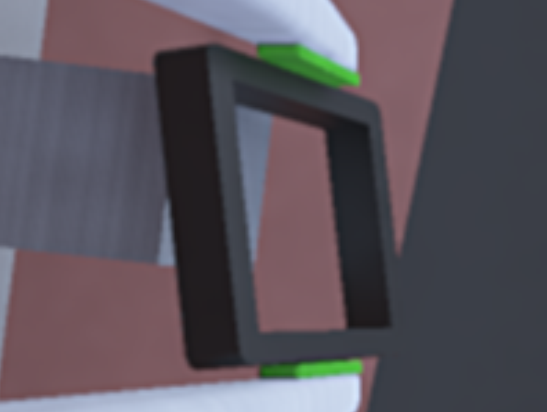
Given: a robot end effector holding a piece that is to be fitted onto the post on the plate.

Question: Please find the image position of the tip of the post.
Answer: [220, 183]
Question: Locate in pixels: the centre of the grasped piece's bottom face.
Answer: [270, 223]
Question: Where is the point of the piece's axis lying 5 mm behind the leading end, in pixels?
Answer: [309, 218]
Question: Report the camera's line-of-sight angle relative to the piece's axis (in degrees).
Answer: 57°
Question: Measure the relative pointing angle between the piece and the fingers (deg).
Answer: 84°
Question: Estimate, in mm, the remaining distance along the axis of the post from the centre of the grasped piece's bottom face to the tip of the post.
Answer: 6.3 mm
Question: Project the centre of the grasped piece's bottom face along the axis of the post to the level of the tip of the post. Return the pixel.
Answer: [216, 217]
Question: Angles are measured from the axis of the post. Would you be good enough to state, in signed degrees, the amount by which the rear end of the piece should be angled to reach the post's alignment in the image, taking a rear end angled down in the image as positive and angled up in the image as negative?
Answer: +14°
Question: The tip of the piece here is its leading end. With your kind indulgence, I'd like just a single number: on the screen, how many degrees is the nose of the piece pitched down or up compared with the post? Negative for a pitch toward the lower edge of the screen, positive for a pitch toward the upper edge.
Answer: -14°
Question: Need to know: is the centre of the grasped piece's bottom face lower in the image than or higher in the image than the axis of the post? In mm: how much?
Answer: Lower, 4.1 mm
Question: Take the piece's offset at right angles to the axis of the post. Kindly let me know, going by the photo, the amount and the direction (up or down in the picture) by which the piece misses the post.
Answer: Down, 4.1 mm
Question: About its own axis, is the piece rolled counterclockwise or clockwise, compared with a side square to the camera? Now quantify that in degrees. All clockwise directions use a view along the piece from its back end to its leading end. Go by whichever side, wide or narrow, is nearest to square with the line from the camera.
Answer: Clockwise, 10°
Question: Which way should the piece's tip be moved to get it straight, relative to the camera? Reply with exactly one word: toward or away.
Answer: toward
